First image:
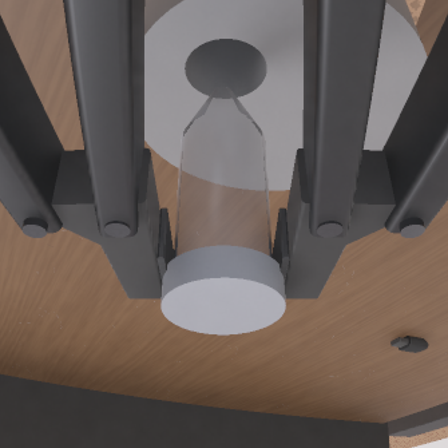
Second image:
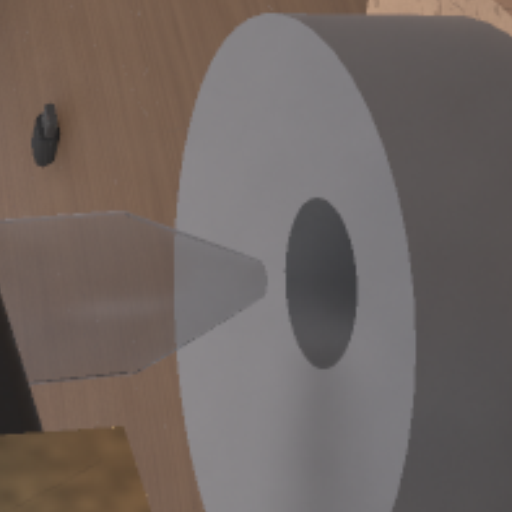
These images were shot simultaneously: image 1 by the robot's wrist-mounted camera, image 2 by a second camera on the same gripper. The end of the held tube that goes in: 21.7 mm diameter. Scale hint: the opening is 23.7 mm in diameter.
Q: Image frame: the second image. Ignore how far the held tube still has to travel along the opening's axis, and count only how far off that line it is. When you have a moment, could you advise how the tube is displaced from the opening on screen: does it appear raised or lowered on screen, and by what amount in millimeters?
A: Raised, 1.2 mm

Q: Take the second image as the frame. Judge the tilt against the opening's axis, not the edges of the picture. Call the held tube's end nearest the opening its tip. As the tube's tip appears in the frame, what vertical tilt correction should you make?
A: Tip tilted down

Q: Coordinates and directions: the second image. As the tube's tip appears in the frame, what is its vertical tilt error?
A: Tip tilted up
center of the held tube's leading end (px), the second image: (258, 279)
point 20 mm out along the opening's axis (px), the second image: (186, 292)
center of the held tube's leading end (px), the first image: (222, 93)
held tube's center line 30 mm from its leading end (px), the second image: (49, 299)
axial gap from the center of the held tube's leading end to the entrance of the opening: 9.2 mm
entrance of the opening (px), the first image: (225, 70)
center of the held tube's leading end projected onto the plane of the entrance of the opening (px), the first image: (222, 71)
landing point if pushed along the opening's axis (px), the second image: (318, 275)
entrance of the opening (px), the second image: (318, 283)
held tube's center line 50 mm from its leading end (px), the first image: (223, 242)

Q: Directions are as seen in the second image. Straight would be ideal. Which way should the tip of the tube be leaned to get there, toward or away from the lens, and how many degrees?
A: Toward the lens, 2.5°

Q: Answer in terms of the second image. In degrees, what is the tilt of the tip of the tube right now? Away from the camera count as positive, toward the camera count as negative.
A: +2.5°
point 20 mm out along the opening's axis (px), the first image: (226, 119)
